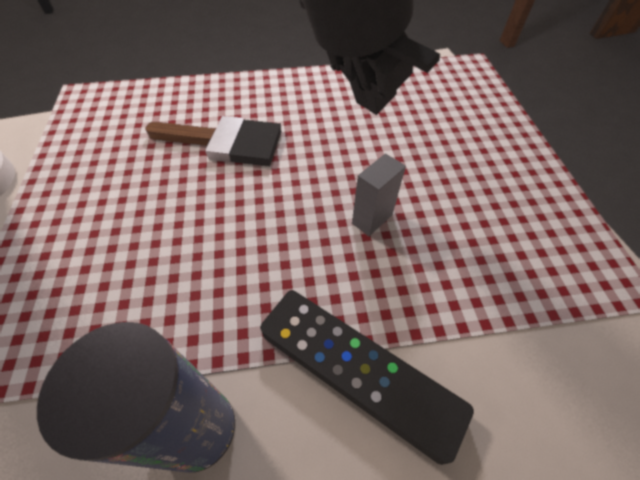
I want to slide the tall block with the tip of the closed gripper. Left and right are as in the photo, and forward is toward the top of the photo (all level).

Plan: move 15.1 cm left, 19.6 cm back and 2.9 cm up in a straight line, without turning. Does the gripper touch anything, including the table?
No
